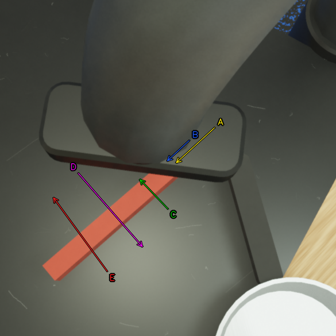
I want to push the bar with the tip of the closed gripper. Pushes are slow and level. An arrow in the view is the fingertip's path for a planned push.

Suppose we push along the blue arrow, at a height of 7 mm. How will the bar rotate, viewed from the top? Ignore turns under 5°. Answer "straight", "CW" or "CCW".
straight
